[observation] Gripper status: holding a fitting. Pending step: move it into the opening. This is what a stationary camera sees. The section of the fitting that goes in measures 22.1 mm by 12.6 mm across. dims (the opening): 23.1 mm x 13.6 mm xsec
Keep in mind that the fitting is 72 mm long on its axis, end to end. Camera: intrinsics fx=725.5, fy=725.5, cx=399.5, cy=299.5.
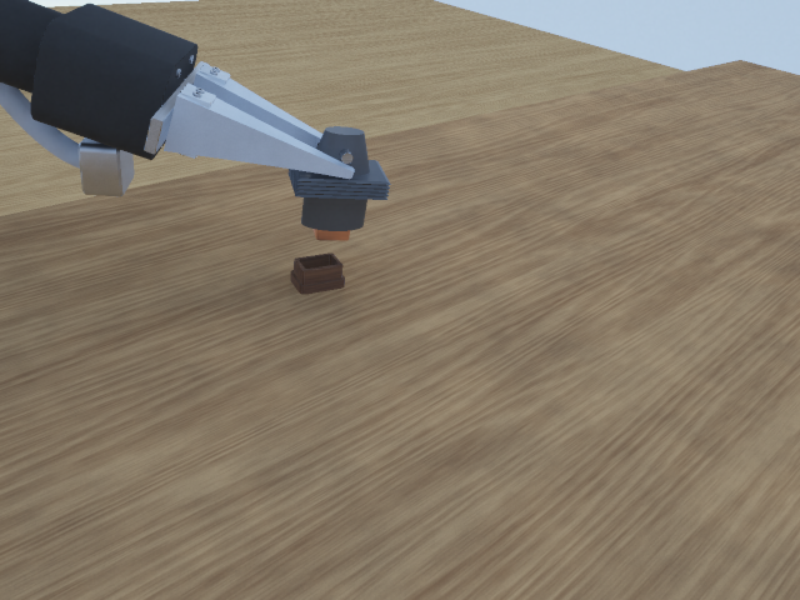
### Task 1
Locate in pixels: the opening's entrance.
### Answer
x=318, y=261

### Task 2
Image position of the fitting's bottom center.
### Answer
x=330, y=235

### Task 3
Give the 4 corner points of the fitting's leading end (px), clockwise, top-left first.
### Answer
x=313, y=231, x=344, y=231, x=348, y=240, x=316, y=240

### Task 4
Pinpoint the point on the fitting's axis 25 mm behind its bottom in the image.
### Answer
x=335, y=201

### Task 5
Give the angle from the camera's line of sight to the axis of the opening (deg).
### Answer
61

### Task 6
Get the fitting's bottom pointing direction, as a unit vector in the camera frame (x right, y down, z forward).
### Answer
[-0.17, 0.82, 0.54]

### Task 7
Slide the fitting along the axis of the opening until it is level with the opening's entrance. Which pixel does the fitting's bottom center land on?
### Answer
x=330, y=252

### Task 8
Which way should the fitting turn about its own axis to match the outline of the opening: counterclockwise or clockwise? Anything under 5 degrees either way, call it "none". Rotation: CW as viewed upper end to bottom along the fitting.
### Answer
counterclockwise

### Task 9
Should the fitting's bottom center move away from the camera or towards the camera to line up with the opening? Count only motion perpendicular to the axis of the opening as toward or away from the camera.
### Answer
towards

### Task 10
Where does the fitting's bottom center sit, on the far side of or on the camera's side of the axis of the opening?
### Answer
far side

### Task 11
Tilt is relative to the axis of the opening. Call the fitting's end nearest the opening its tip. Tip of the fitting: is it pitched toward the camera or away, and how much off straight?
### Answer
Away, 2°

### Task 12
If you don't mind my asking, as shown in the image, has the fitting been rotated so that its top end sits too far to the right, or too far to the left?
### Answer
Its top end sits 4° too far to the right.

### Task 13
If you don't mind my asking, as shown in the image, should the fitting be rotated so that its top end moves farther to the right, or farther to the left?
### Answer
Its top end should move 4° farther to the left.

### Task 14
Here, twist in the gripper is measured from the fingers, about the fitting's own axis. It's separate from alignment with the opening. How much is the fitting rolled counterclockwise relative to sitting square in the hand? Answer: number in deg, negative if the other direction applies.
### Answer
+13
